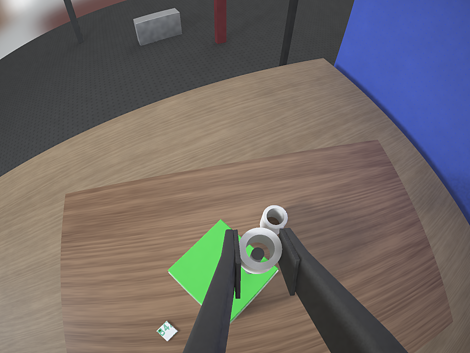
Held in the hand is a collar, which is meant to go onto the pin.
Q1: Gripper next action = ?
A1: It's lined up and straight, so slide it straight on.
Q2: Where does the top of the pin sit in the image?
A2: [257, 253]
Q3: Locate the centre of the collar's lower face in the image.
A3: [257, 254]
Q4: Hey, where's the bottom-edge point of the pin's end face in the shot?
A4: [258, 260]
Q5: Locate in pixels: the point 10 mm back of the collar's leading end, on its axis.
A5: [259, 251]
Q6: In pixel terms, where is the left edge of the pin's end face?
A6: [251, 253]
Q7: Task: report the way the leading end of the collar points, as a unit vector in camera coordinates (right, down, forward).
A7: [-0.02, 0.52, 0.86]
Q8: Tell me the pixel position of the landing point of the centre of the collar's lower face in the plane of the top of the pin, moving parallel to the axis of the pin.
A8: [256, 255]
